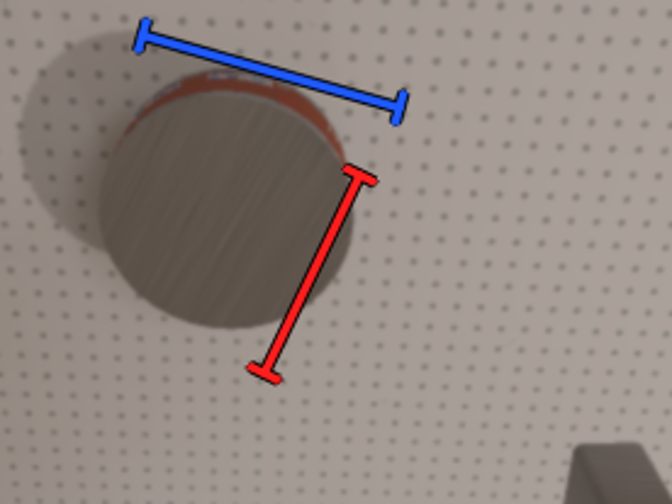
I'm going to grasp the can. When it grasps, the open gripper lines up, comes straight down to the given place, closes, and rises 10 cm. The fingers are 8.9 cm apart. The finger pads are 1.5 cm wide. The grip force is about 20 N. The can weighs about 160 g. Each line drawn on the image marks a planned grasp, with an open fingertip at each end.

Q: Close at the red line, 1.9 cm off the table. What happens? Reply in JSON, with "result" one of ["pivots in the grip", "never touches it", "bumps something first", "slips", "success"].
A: {"result": "bumps something first"}
